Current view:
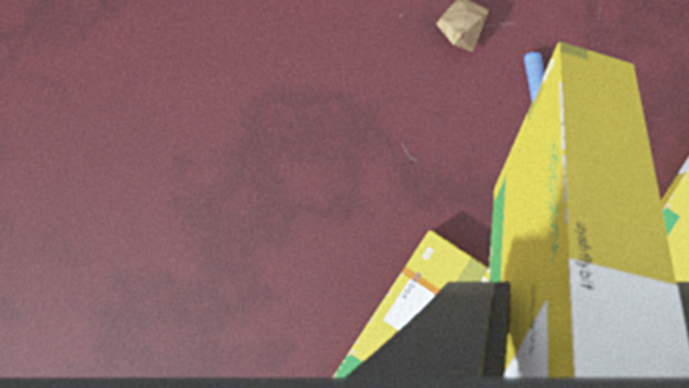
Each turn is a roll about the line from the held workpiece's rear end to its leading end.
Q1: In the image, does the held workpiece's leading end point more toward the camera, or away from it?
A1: Away
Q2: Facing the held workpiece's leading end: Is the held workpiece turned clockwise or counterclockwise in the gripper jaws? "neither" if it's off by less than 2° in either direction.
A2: Counterclockwise
